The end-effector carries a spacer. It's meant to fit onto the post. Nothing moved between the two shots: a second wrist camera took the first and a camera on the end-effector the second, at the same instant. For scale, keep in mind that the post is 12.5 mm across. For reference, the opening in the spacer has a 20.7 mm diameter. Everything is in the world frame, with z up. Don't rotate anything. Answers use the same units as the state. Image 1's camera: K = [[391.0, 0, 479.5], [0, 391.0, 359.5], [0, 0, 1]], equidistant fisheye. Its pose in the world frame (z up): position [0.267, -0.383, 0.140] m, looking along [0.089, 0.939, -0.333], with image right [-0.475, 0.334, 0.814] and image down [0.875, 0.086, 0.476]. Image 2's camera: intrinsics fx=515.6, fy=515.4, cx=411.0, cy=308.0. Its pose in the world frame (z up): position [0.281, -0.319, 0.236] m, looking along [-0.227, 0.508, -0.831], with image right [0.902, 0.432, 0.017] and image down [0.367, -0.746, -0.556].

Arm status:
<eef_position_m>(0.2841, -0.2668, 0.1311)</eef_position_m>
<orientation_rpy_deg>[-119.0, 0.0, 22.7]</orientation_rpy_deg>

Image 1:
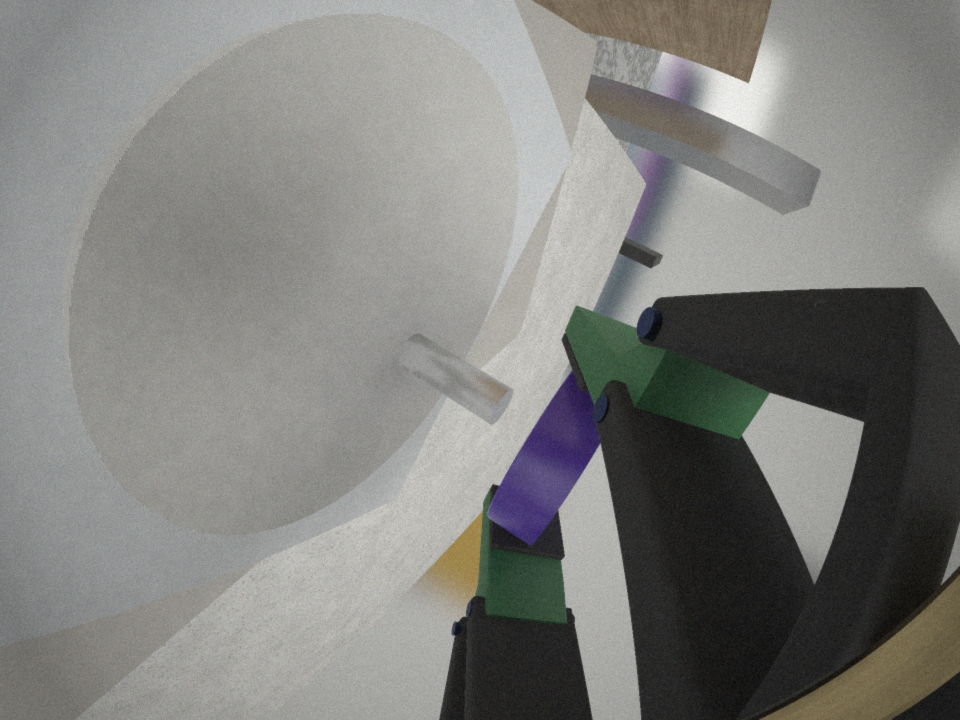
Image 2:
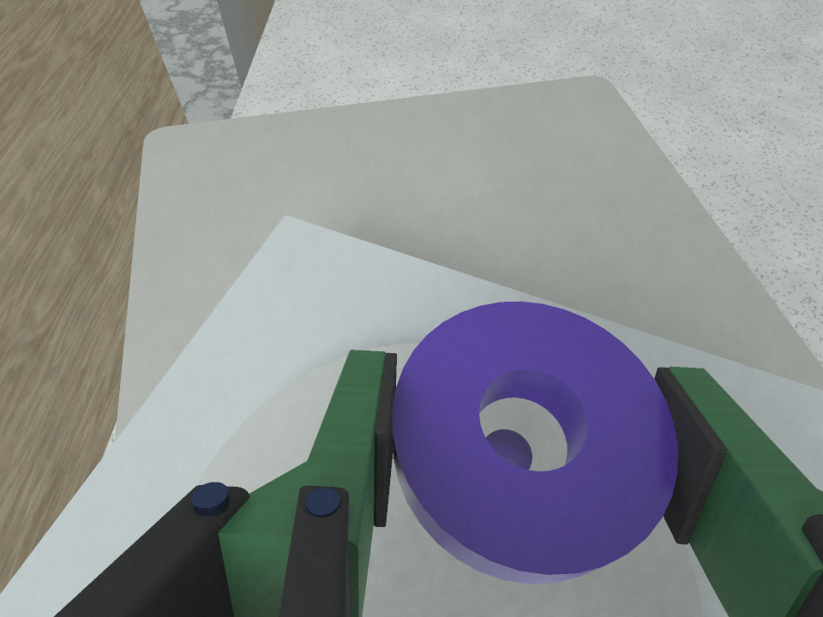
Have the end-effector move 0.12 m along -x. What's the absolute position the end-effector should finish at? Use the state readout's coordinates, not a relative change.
(0.1641, -0.2668, 0.1311)
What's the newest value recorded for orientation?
[-119.0, 0.0, 22.7]
